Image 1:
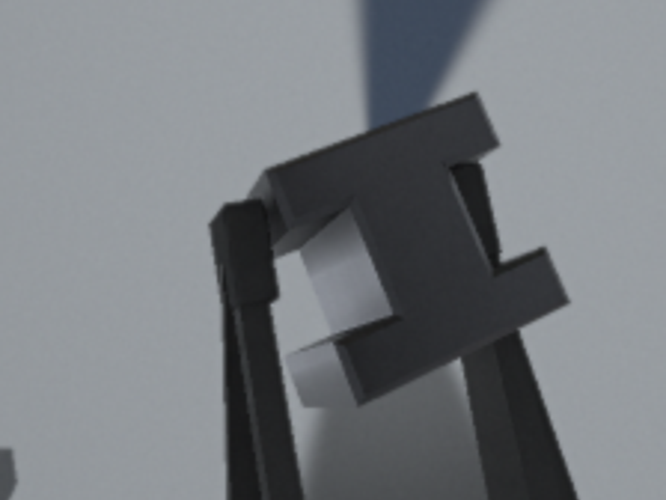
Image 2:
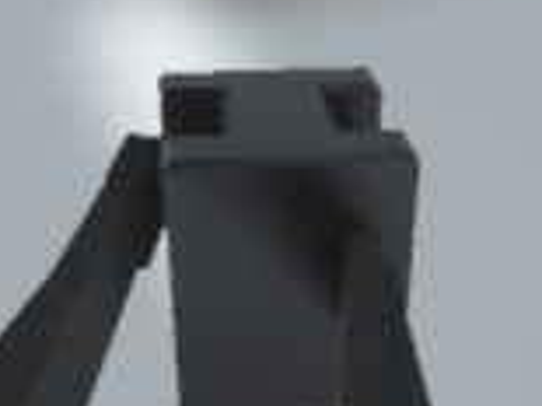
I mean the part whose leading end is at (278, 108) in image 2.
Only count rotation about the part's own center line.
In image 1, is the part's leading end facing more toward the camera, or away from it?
Toward
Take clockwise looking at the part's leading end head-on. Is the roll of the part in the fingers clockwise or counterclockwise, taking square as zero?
Counterclockwise
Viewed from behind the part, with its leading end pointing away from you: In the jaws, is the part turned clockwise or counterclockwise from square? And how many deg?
Clockwise, 12°
